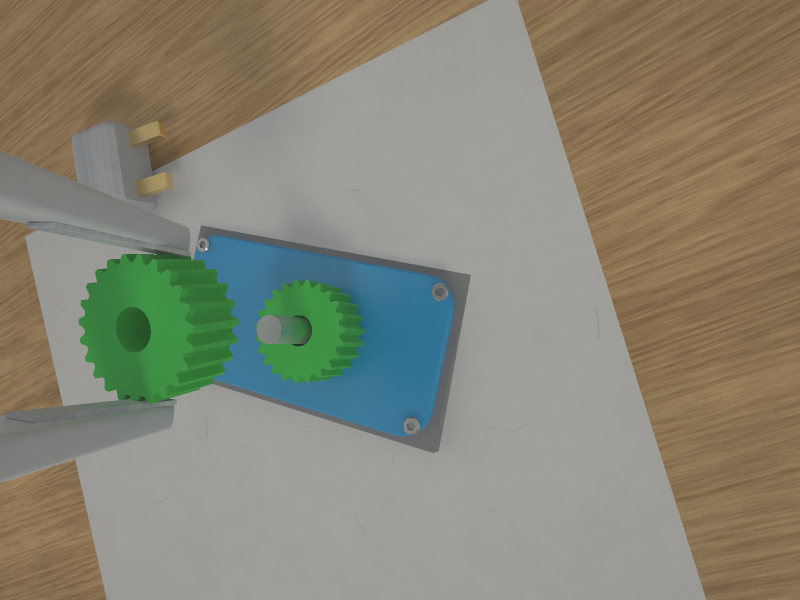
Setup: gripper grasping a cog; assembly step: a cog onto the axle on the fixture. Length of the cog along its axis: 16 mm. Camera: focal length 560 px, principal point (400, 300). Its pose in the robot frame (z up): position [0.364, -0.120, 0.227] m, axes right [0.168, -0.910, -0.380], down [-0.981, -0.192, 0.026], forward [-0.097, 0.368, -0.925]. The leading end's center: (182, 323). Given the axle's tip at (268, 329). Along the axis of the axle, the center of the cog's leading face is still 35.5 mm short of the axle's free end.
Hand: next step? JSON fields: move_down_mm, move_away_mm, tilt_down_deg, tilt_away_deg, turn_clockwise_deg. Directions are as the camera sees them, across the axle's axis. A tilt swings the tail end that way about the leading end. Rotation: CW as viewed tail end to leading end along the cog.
{"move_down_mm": 0.4, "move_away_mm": -3.1, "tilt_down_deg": -8, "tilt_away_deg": 0, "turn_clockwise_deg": 0}
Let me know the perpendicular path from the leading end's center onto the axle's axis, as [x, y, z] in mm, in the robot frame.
[0.1, -3.1, 0.0]
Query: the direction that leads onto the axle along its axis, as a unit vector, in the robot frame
[-0.11, 0.00, -0.99]
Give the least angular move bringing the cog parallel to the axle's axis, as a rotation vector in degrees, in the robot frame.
[-1, 8, 0]
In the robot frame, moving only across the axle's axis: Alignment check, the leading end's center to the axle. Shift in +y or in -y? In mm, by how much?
3.1 mm -y
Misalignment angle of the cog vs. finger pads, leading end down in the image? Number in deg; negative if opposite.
-8
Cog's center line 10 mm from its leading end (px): (153, 327)
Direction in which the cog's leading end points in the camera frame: [0.37, -0.06, 0.93]
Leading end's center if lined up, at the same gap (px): (191, 325)
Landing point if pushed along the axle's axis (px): (260, 327)
